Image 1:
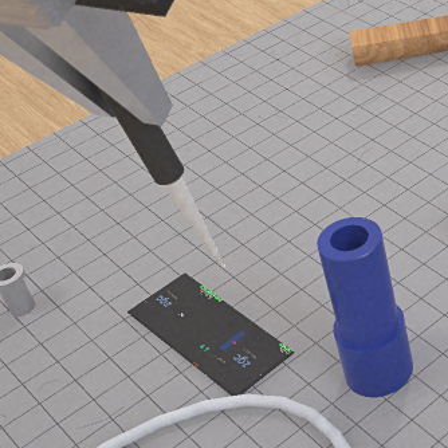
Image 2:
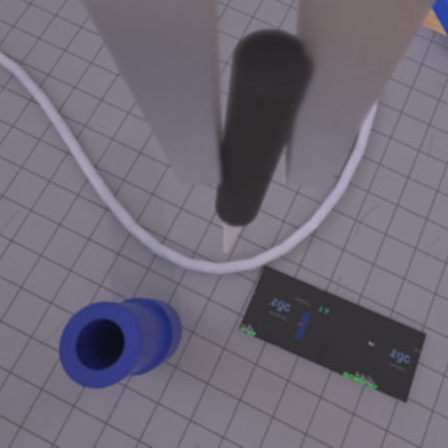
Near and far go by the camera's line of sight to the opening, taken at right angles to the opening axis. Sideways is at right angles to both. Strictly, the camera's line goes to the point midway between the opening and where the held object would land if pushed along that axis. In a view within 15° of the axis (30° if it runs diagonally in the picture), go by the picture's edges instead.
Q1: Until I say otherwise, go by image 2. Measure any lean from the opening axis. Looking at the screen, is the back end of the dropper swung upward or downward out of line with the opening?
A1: upward
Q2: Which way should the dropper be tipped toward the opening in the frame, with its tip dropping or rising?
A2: rising
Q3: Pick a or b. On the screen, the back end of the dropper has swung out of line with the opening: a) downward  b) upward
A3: b
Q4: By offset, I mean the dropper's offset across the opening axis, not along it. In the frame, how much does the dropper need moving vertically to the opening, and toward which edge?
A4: 26 mm, toward the bottom edge
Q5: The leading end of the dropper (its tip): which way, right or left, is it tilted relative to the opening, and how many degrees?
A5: Left, 6°
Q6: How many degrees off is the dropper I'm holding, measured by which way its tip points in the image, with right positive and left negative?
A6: -6°
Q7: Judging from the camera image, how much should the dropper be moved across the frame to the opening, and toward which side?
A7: 35 mm toward the left
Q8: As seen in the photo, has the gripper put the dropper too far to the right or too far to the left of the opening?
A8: It has put it too far to the right.
